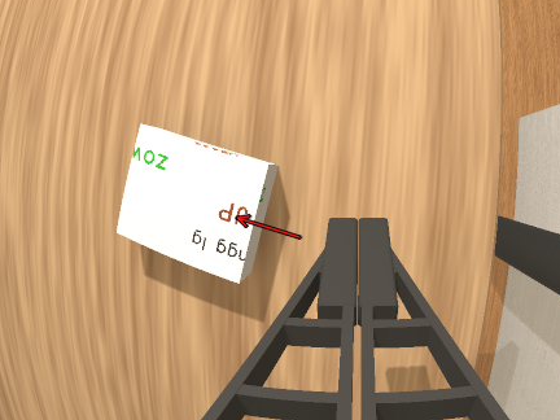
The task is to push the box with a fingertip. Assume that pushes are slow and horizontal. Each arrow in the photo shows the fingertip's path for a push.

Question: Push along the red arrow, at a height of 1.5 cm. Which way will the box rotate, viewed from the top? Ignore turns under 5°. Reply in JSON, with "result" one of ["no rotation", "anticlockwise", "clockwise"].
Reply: {"result": "no rotation"}
